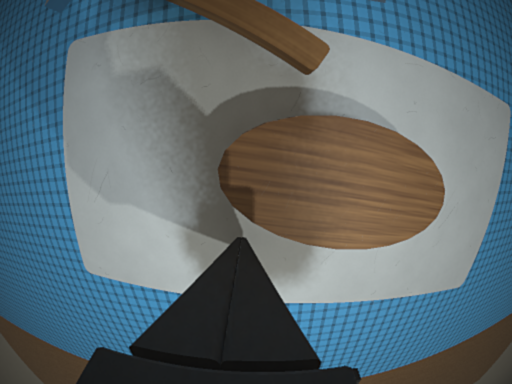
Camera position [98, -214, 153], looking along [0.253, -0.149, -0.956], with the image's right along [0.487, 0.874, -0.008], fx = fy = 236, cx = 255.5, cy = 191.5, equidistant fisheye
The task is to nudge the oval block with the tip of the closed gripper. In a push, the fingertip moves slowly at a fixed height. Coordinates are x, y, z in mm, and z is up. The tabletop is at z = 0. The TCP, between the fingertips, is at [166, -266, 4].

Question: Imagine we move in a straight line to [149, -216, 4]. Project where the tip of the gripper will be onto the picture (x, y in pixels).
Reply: [293, 192]

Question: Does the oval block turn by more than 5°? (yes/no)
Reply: yes

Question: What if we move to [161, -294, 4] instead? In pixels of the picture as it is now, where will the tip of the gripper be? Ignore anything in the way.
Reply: [206, 254]

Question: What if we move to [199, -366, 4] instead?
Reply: [167, 311]
